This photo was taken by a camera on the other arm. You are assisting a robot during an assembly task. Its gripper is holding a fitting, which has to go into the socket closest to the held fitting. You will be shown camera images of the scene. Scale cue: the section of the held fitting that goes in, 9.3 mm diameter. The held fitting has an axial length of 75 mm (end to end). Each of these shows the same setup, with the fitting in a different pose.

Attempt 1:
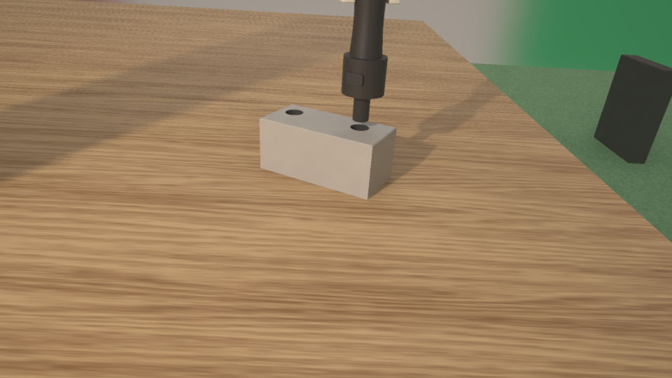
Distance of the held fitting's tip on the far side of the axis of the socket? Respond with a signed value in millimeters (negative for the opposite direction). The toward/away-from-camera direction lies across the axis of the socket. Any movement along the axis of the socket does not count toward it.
0
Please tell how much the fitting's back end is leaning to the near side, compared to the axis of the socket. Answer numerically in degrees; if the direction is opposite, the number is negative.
0
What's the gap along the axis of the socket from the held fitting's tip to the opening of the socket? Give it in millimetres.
5 mm

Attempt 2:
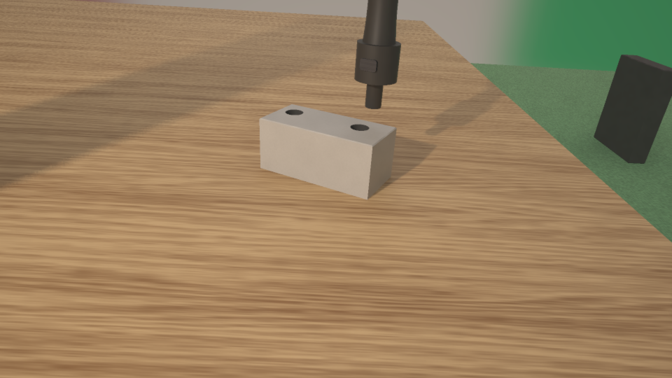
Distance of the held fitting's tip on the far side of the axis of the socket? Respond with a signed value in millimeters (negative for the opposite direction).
6
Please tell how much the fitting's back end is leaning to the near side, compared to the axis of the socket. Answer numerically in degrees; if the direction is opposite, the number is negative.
0
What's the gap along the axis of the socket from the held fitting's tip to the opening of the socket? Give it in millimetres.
11 mm

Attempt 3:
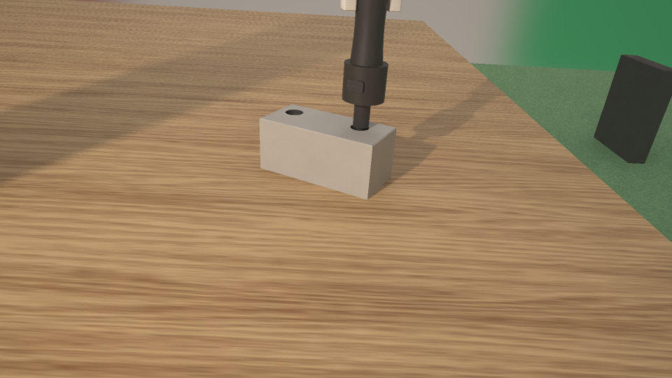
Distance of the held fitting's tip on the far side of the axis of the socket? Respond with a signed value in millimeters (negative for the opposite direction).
0
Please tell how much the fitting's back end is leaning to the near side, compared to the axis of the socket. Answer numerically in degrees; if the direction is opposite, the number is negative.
0
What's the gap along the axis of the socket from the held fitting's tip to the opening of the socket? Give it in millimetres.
1 mm

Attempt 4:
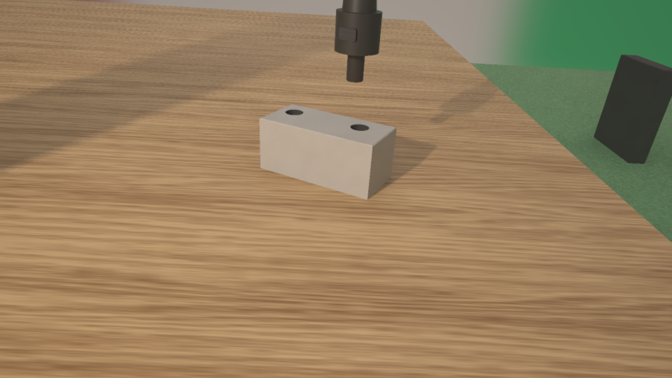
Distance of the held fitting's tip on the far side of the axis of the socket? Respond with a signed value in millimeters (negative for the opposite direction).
1
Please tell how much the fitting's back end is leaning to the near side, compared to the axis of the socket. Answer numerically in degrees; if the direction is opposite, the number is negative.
0
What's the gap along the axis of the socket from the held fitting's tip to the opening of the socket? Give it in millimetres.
26 mm

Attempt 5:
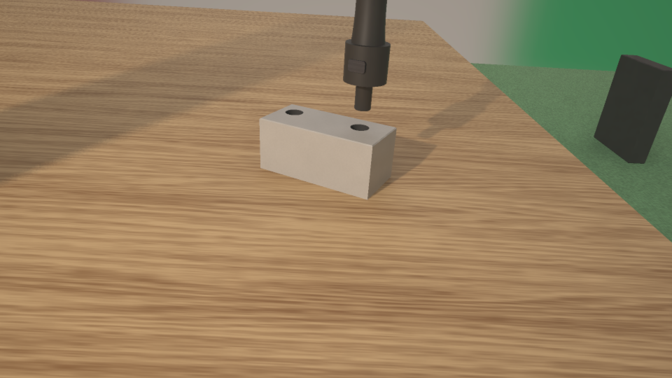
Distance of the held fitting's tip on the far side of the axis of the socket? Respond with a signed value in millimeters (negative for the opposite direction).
-1
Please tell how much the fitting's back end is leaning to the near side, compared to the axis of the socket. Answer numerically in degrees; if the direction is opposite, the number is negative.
0
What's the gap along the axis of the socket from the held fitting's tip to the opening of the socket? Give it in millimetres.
11 mm

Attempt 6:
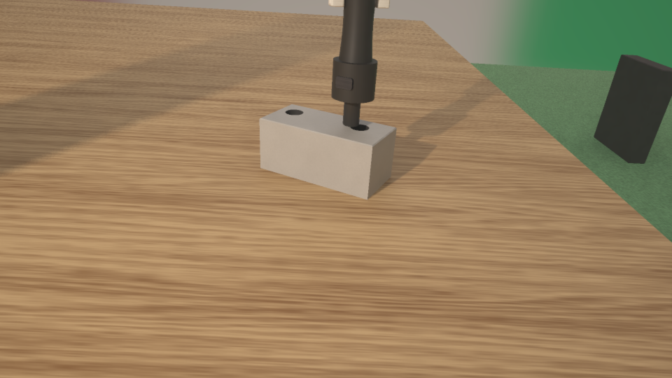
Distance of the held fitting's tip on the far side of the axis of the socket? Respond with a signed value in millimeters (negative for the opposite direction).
-3
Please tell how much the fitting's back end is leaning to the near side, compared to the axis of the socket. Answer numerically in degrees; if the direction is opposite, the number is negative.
-1
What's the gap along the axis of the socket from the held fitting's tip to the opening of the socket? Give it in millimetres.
2 mm

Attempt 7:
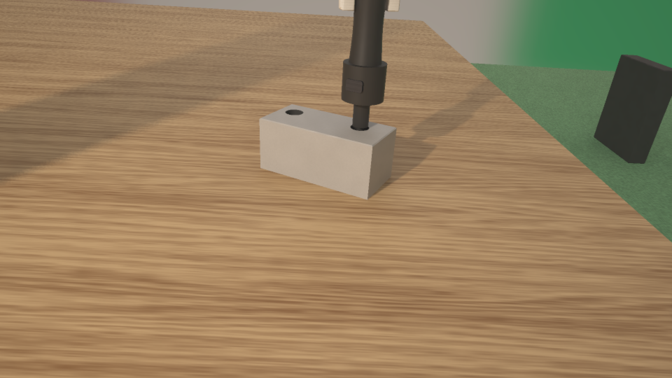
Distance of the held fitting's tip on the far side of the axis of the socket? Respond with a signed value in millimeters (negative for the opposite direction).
1
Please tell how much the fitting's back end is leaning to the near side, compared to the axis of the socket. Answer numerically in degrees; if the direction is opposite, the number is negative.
0
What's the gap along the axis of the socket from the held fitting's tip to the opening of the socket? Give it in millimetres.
1 mm

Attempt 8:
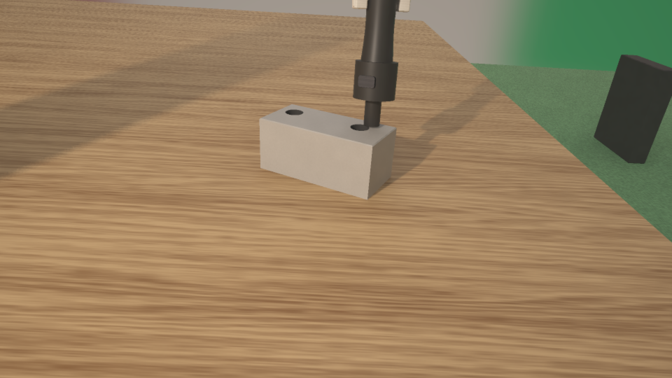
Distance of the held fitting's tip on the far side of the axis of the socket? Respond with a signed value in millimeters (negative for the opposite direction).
3
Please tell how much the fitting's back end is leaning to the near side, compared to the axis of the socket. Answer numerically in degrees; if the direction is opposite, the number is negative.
-8
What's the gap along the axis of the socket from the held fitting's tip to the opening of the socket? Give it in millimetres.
1 mm
